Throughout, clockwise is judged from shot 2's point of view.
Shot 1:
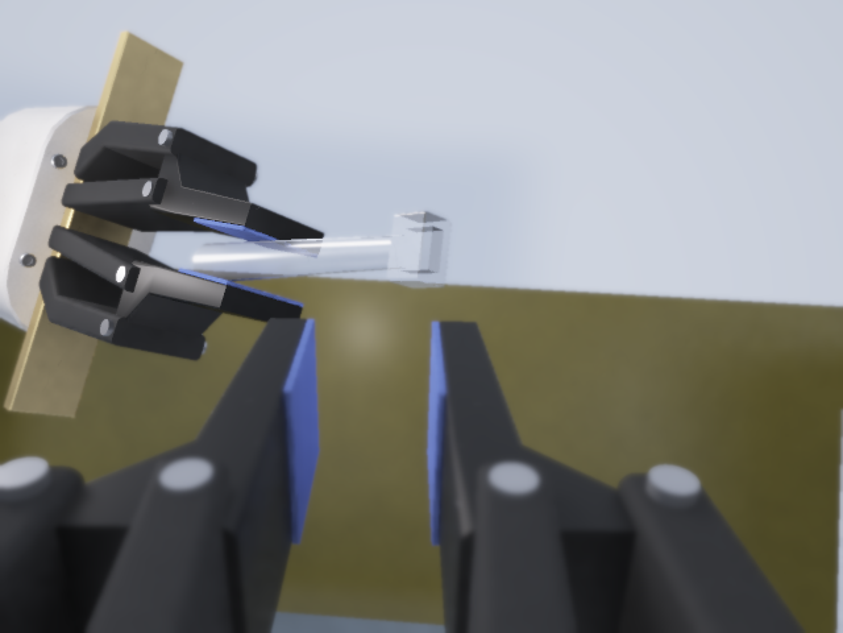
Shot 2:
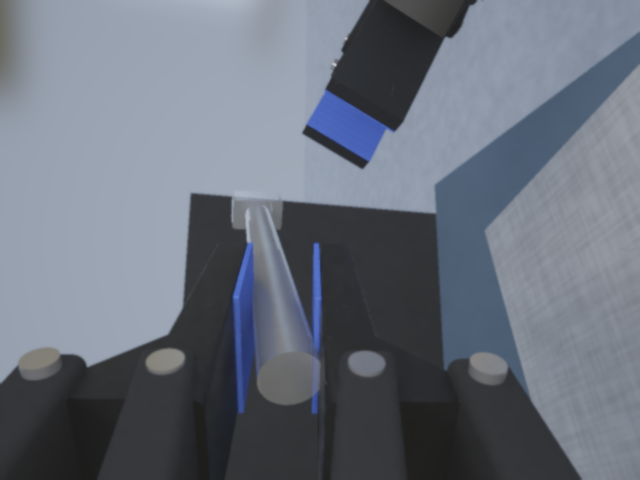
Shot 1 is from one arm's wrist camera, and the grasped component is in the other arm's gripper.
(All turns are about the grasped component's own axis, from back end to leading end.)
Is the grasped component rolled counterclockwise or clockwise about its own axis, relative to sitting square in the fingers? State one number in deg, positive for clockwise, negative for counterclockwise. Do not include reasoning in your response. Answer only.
4
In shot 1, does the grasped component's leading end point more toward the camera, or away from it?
Toward
